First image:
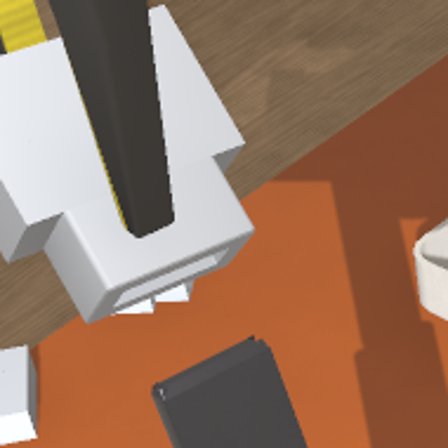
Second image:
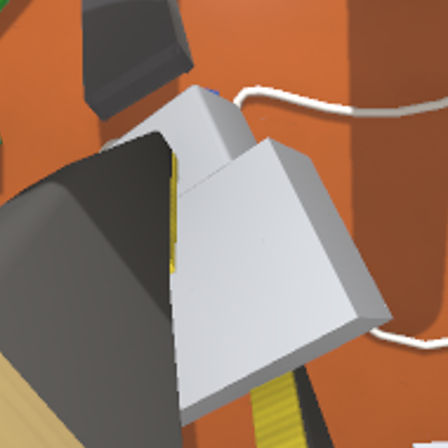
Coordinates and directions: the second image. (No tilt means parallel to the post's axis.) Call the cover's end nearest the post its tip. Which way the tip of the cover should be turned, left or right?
It should be turned to the right.

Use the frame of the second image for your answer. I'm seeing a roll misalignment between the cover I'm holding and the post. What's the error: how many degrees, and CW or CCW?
11° CCW

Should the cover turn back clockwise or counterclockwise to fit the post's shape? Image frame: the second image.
clockwise

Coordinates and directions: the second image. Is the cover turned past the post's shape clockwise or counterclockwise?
counterclockwise

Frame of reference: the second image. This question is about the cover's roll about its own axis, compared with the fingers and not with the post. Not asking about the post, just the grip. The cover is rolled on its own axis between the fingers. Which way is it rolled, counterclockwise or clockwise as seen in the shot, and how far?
Counterclockwise, 12°

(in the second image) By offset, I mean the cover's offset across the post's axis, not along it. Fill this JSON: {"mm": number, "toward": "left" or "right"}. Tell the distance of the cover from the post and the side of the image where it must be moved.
{"mm": 1, "toward": "left"}

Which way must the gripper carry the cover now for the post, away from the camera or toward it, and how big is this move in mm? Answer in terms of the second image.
Toward the camera, 2 mm.

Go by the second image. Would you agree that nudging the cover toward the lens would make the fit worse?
No

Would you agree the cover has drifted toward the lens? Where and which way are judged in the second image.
No

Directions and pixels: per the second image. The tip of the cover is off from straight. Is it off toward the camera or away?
toward

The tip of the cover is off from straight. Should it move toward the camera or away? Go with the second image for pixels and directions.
away

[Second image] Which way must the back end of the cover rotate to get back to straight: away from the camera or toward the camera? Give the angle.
Toward the camera, 27°
